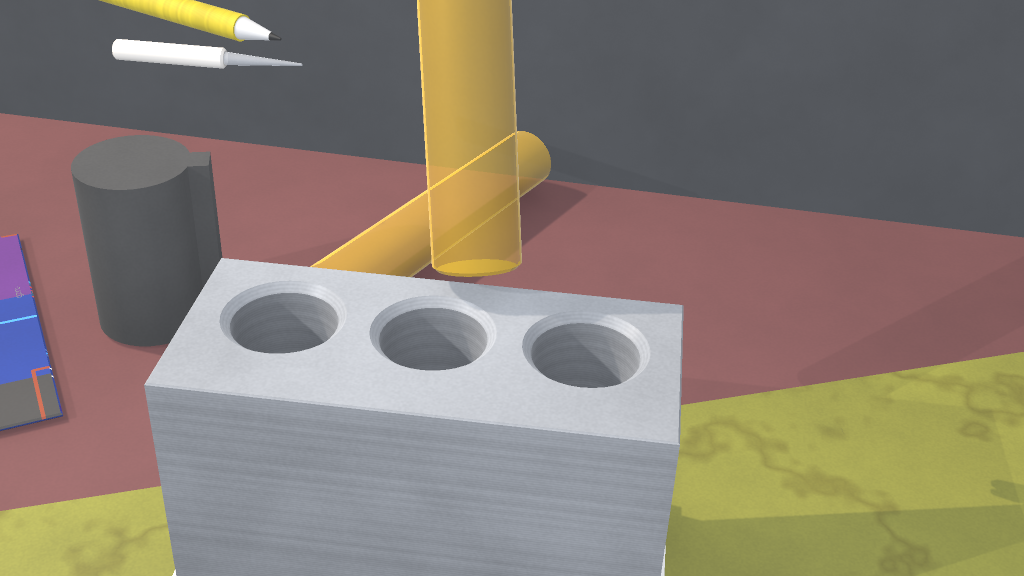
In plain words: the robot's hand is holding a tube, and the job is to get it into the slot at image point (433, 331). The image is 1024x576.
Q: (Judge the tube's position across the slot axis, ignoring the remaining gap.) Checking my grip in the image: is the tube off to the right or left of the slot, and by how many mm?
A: Right, 9.6 mm

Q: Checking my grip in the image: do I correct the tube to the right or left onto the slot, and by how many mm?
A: Left, 9.6 mm

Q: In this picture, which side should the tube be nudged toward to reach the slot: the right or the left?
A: It should be nudged toward the left.

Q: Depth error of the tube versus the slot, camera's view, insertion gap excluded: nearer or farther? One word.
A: farther

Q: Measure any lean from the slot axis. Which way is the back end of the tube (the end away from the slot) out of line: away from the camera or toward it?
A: Away from the camera

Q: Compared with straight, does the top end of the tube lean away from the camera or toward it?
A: away

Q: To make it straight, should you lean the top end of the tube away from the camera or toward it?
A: toward

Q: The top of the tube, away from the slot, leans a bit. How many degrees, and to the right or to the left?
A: 4° to the left
